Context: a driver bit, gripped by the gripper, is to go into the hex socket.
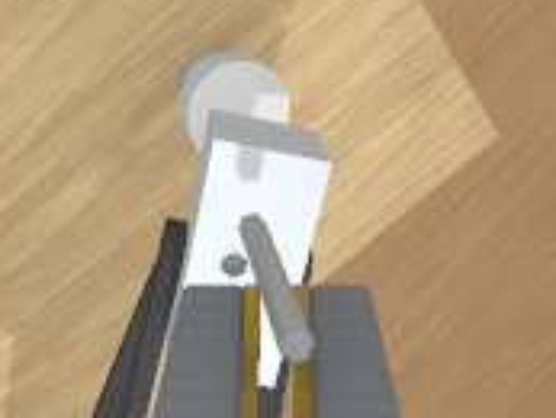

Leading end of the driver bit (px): (251, 225)
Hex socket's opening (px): (234, 265)
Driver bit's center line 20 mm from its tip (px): (276, 291)
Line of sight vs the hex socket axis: 22.1°
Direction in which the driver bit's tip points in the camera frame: [-0.15, -0.44, 0.89]
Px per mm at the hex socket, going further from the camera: 7.2
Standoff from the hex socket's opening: 6.6 mm
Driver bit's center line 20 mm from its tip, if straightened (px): (265, 291)
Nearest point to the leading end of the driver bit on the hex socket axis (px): (237, 285)
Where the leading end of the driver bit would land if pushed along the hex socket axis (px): (247, 207)
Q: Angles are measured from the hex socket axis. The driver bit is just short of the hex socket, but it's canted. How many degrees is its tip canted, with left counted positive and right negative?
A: +3.2°
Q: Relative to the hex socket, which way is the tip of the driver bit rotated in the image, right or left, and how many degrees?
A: Left, 3.2 degrees
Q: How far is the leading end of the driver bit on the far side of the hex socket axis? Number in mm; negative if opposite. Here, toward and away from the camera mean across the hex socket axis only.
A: -7.4
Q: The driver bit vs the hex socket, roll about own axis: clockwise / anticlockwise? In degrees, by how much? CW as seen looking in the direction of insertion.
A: Hard to tell from this view: somewhere between 17.0° clockwise and 14.0° anticlockwise. I'd look again from closer, or from another side.
